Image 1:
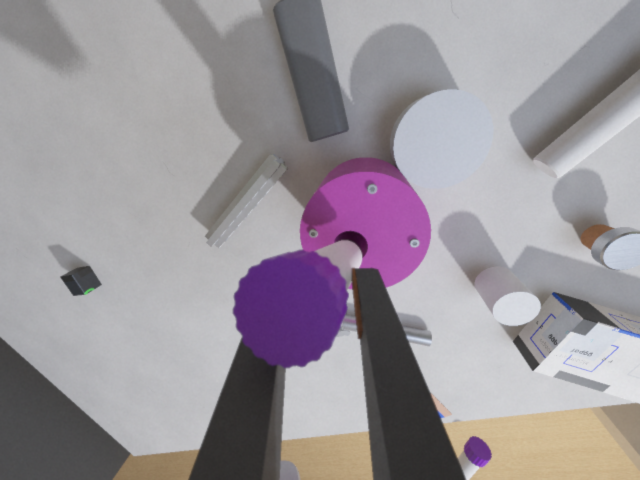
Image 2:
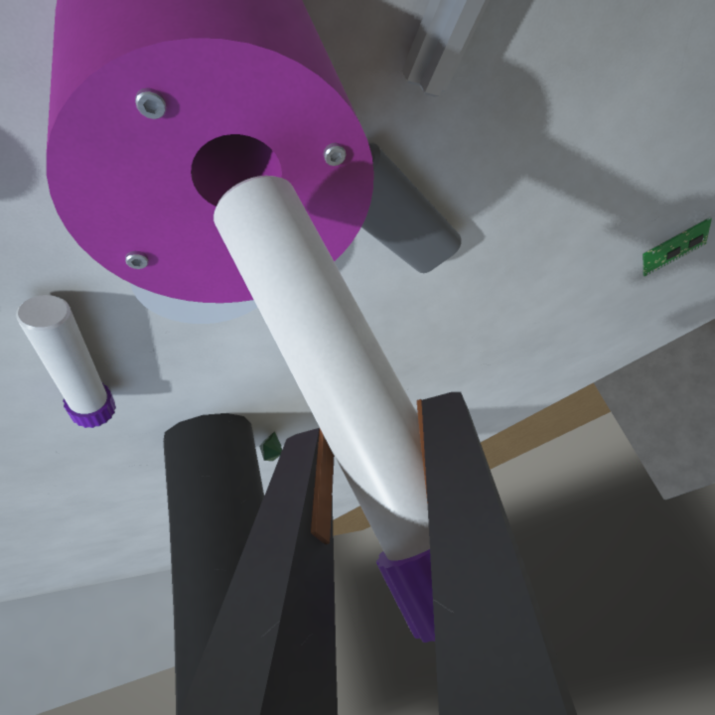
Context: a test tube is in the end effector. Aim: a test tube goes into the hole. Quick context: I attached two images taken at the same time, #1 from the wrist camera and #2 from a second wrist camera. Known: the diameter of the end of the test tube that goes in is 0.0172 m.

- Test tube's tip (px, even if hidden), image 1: (345, 257)
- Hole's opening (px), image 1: (350, 246)
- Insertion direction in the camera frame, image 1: [0.15, -0.41, 0.90]
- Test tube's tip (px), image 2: (253, 203)
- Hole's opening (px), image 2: (237, 175)
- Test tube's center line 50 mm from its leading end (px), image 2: (370, 423)
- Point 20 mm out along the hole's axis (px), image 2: (254, 242)
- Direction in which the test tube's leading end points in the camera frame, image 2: [-0.47, -0.87, 0.13]
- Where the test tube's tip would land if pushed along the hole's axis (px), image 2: (244, 168)
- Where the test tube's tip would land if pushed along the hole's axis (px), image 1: (346, 247)

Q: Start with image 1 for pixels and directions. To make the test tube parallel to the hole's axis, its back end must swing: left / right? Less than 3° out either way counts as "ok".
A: Right

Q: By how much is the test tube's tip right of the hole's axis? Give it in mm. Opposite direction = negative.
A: -2.1

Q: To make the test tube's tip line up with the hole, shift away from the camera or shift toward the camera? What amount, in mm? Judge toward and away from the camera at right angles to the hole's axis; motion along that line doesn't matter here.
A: Toward, 0.9 mm

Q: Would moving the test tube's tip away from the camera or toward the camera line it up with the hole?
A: Toward

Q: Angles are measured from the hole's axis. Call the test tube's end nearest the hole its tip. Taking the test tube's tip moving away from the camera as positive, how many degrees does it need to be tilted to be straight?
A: -20.5°

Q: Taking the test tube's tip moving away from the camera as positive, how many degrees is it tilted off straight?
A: 20.5°

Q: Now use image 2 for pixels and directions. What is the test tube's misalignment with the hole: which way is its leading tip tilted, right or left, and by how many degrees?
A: Left, 13.0 degrees

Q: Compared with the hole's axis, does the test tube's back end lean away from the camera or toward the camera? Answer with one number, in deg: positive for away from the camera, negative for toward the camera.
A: 17.2

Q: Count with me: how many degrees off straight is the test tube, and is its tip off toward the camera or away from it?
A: 17.2 degrees, toward the camera.
